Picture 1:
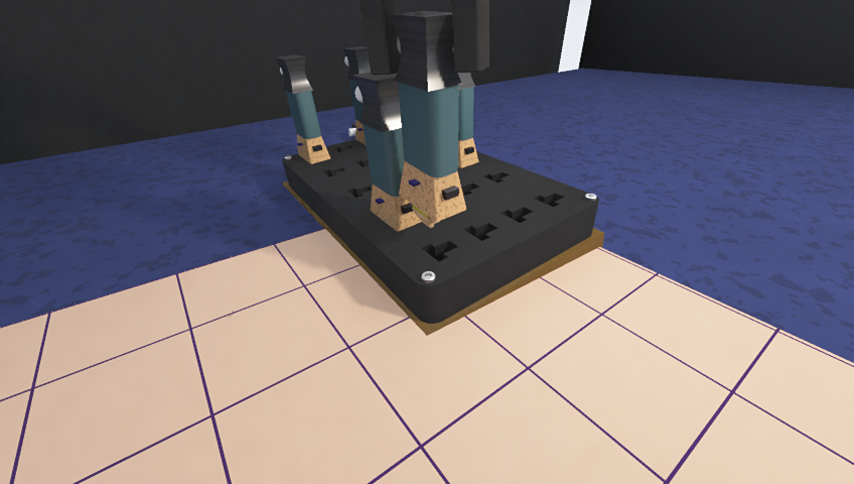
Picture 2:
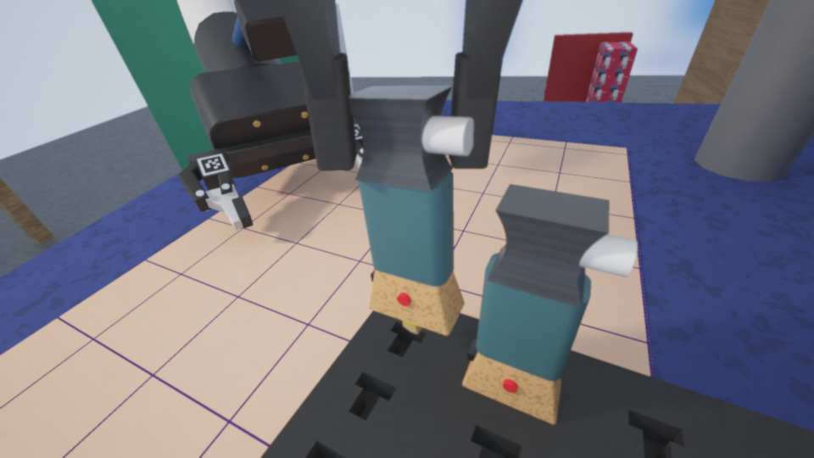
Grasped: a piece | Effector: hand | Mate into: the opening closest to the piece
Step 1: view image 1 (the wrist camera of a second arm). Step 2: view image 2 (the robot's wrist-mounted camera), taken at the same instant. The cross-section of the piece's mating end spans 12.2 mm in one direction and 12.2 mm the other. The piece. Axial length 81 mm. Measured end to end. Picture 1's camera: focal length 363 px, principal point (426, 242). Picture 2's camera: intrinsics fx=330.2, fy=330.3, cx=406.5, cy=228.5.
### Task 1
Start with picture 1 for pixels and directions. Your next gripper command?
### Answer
Tilt the piece's tail end 2° away from the viewer, pivoting on its tip. Move the piece 4 mm to the right and 6 mm toward the viewer. Then guide it straight in.
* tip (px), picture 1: (431, 222)
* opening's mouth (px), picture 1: (442, 248)
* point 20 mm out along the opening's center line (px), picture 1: (440, 210)
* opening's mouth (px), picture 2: (403, 340)
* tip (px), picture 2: (418, 326)
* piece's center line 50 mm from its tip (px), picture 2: (407, 207)
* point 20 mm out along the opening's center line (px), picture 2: (400, 304)
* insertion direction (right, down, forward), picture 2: [0.04, 0.83, 0.55]
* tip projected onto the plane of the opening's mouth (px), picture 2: (419, 346)
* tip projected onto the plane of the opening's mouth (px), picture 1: (433, 242)

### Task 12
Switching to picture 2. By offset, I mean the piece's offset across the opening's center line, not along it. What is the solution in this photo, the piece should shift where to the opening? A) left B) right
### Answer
A

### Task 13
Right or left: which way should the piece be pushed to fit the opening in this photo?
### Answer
It should be pushed to the left.
